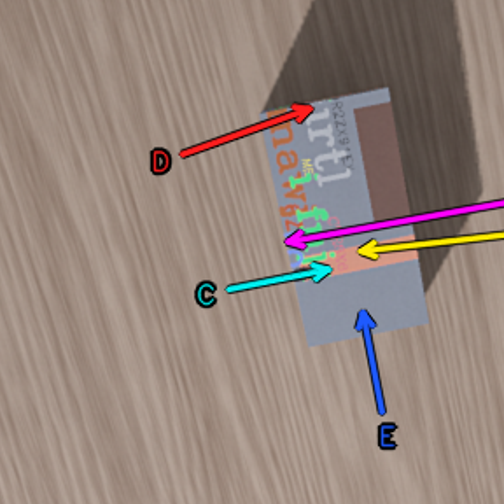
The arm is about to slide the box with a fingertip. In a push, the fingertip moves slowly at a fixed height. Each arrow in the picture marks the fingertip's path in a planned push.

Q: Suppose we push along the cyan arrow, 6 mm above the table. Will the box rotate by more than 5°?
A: Yes.
